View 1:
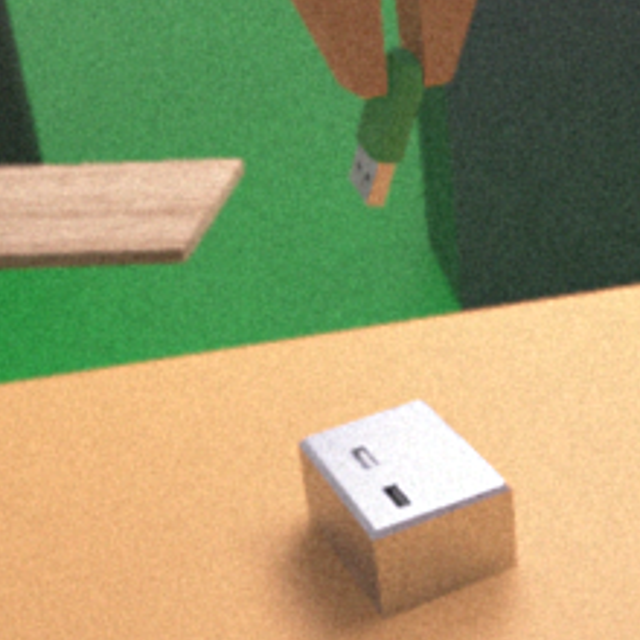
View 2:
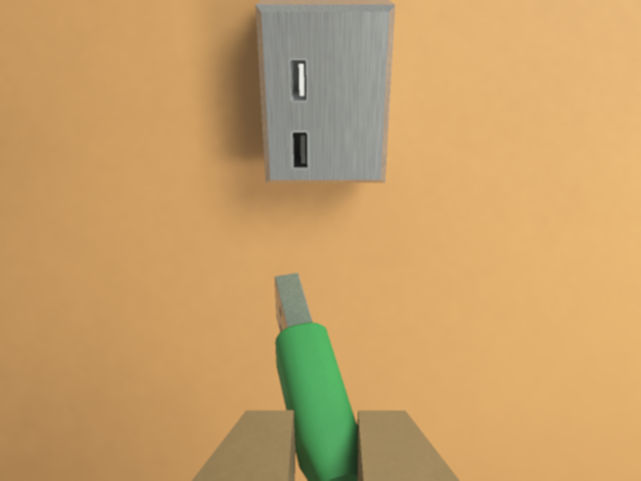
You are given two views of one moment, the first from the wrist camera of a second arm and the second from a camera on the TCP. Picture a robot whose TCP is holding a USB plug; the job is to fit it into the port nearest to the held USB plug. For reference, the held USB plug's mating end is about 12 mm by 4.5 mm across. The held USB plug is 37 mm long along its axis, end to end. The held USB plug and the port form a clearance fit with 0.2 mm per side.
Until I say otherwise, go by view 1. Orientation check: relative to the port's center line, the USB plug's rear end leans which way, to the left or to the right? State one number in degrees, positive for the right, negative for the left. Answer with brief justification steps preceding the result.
Tip at (365, 191)
30 mm back along its center line: (397, 82)
If it were straight, that would be at (352, 70)
The difference has a component of 43.5 px to the right
At about 4.36 px/mm, that's 43.5 / 4.36 = 10.0 mm
Its rear end leans asin(10.0 / 30) = 19° that way, so its tip points to the left
So: +19
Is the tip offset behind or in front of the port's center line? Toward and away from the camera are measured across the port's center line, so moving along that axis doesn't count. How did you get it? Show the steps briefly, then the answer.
View 1: tip at (365, 191), port at (396, 496)
View 2: tip at (286, 294), port at (300, 150)
Let g be the gap along the axis, d the offset away from view 1's camera, and s the offset to the right in view 1
s ≈ 0.6 mm
In view 1 it looks 73.4 mm out along the axis: 0.82 g + 0.57 d = 73.4
In view 2 it looks 26.9 mm out along the axis: 0.32 g - 0.92 d + 0.21 s = 26.9
Solving: g = 88.4 mm, d = 1.6 mm
So: Behind
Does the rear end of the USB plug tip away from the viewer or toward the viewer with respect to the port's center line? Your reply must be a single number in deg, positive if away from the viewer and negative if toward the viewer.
-10
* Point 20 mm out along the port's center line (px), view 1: (390, 433)
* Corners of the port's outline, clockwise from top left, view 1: (379, 488), (395, 482), (414, 504), (398, 510)
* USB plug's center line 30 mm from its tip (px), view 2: (326, 444)
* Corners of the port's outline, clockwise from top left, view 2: (292, 132), (307, 132), (307, 167), (293, 167)
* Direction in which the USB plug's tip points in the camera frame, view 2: [-0.25, -0.69, 0.68]
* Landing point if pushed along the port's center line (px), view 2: (303, 146)
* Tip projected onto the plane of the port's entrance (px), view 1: (398, 492)
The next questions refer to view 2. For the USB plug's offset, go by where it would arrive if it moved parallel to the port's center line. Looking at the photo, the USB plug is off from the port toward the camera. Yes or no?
Yes
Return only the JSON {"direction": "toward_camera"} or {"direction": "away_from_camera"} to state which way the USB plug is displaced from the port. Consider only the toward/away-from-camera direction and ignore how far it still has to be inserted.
{"direction": "toward_camera"}
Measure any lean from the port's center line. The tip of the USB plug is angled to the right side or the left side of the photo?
It is angled to the left side.
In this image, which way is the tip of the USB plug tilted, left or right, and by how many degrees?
Left, 17 degrees
